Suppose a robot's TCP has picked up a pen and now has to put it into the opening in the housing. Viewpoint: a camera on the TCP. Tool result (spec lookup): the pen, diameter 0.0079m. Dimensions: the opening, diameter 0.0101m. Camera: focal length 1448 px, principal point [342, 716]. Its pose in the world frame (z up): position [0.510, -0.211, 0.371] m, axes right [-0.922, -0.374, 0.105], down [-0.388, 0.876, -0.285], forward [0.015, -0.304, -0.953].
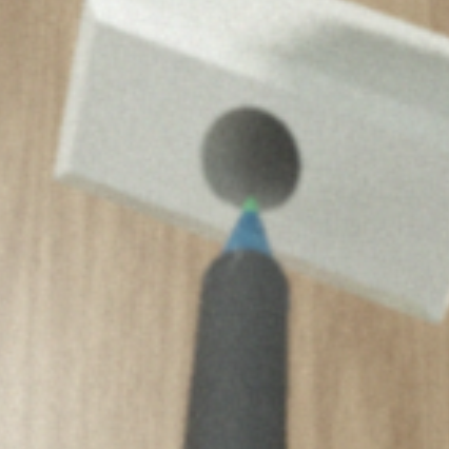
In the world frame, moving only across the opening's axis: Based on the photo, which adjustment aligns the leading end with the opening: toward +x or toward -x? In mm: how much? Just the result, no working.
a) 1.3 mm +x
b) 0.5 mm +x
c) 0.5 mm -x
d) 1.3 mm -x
a
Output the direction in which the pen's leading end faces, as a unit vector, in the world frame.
[0.30, -0.82, -0.49]
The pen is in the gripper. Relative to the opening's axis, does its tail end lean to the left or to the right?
right
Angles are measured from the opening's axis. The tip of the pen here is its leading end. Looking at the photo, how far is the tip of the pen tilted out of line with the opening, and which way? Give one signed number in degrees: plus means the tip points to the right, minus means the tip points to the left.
-14°
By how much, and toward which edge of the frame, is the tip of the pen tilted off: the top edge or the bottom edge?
13° toward the top edge
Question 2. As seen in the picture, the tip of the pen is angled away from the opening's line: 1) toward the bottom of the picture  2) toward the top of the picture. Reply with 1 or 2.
2
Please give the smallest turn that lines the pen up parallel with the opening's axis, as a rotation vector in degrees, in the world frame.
[8, 11, -13]
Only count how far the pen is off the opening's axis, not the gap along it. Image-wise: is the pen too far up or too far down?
Too far down
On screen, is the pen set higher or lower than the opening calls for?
lower
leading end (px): [251, 201]
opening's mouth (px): [250, 162]
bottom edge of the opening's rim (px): [252, 216]
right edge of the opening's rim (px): [301, 164]
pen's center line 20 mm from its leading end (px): [244, 302]
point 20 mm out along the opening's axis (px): [184, 206]
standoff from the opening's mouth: 1.1 mm
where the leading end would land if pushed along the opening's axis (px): [254, 199]
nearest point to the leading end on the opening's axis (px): [247, 164]
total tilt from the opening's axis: 19 degrees
